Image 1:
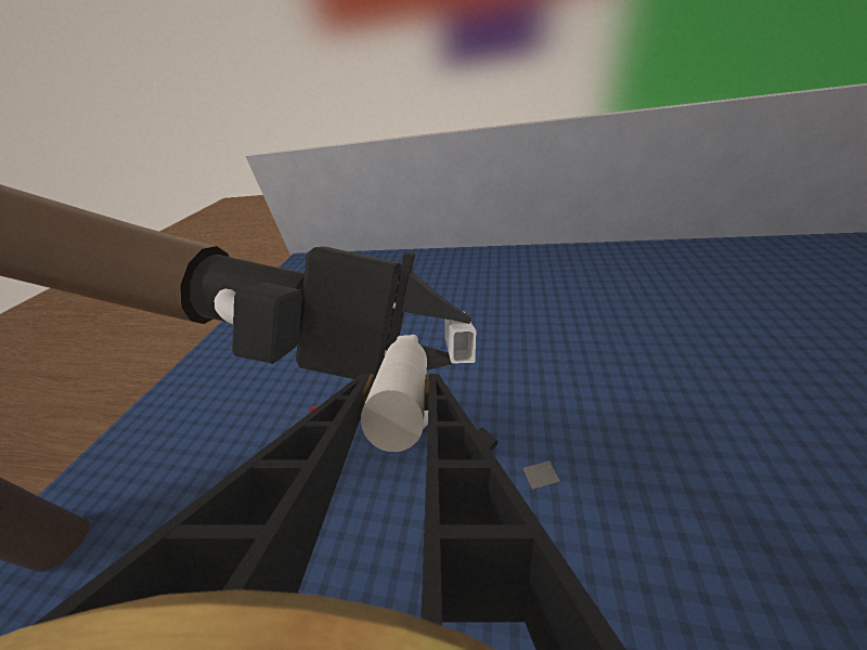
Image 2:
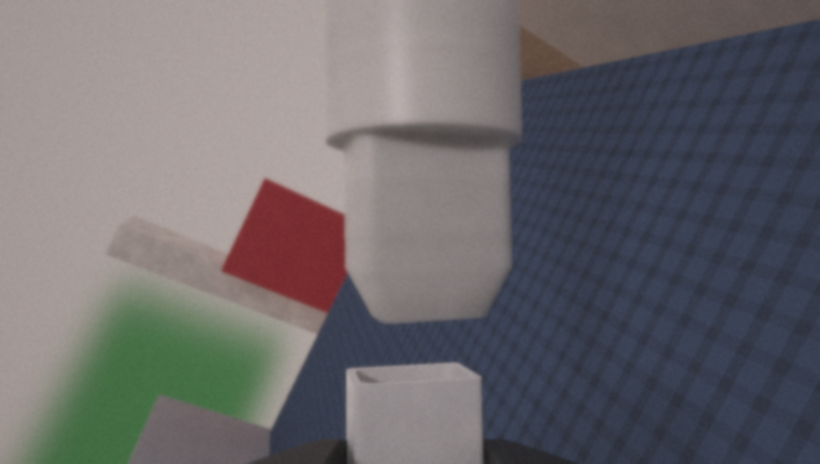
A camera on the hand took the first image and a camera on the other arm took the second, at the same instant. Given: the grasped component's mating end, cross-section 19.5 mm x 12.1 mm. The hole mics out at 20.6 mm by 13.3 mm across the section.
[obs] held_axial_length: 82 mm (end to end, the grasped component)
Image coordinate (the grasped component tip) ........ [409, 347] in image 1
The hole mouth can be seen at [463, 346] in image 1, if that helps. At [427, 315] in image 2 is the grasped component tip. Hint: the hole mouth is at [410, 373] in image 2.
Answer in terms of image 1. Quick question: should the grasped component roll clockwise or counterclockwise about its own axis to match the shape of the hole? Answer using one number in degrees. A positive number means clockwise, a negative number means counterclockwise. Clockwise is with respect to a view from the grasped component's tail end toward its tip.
4
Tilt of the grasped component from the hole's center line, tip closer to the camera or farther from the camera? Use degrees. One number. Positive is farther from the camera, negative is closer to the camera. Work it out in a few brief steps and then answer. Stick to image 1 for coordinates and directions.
If it were straight, the grasped component would be seen about 20° from end-on
It's seen about 19° from end-on
Its tail end leans 20 - 19 = 1° closer to the camera, so its tip points farther from the camera
Final answer: 1
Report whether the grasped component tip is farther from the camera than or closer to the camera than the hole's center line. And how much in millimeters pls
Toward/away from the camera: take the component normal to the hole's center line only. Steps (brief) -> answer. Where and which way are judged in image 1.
Image 1: tip at [409, 347], hole at [463, 346]
Image 2: tip at [427, 315], hole at [410, 373]
Let g be the gap along the axis, d the offset away from image 1's camera, and s the offset to the right in image 1
s ≈ -34.2 mm
In image 1 it looks -11.8 mm out along the axis: 0.36 g + 0.91 d + 0.21 s = -11.8
In image 2 it looks 7.0 mm out along the axis: 0.98 g + 0.07 d + 0.18 s = 7.0
Solving: g = 14.2 mm, d = -10.7 mm
Final answer: 10.7 mm closer
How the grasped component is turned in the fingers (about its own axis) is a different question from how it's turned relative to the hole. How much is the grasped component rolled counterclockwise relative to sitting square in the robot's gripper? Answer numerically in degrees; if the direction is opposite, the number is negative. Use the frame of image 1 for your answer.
4
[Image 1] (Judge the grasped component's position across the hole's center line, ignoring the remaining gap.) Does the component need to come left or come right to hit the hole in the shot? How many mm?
Right, 34.2 mm
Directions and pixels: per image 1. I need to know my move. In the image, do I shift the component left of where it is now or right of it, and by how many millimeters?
Right of it, 34.2 mm
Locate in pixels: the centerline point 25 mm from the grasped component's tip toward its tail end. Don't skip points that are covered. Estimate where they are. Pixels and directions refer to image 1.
[405, 362]
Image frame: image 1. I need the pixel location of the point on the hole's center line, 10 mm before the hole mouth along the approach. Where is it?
[465, 351]
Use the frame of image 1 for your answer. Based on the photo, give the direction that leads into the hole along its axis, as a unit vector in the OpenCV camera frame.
[-0.05, -0.27, 0.96]
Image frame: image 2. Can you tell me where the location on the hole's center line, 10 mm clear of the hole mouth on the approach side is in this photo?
[410, 320]
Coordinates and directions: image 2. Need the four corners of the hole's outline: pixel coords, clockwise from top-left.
[354, 369], [452, 364], [472, 377], [361, 384]
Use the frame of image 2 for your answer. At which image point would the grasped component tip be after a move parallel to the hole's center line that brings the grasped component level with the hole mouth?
[430, 431]
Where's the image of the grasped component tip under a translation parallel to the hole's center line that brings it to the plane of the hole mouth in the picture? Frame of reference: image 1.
[409, 340]
